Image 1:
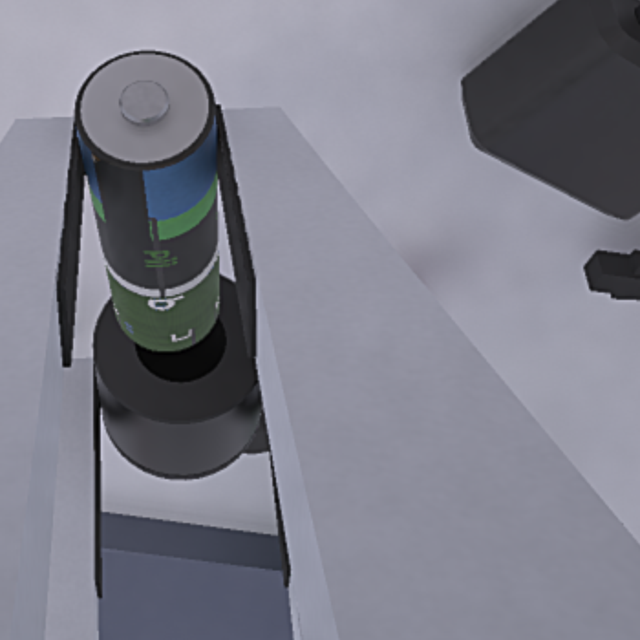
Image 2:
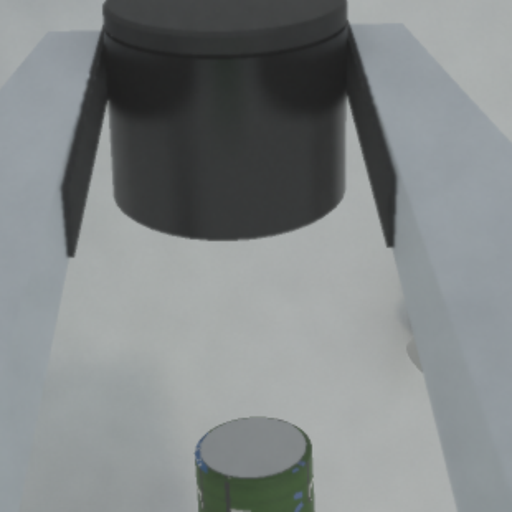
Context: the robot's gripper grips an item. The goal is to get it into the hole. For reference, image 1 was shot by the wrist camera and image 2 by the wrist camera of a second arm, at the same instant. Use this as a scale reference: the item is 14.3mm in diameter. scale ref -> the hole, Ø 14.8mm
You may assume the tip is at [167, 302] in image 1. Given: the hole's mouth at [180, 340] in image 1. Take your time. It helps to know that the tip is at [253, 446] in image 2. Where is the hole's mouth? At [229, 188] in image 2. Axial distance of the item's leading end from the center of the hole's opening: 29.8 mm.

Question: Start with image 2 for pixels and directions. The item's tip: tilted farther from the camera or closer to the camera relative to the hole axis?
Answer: farther
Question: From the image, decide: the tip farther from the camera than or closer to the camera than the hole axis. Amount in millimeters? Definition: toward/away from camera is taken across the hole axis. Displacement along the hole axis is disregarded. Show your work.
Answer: Image 2: tip at [253, 446], hole at [229, 188]
Image 1: tip at [167, 302], hole at [180, 340]
Let g be the gap along the axis, d the offset away from image 2's camera, and s the offset to the right in image 2
s ≈ 2.2 mm
In image 2 it looks 31.1 mm out along the axis: 0.91 g - 0.42 d = 31.1
In image 1 it looks 5.1 mm out along the axis: 0.46 g + 0.89 d - 0.04 s = 5.1
Solving: g = 29.8 mm, d = -9.6 mm
Answer: closer, 9.6 mm
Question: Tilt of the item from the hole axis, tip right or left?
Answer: left
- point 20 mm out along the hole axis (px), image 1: [179, 276]
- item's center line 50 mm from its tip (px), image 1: [144, 106]
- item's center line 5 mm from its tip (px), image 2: [255, 483]
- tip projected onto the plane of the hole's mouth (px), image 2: [248, 223]
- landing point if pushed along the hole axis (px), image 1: [170, 396]
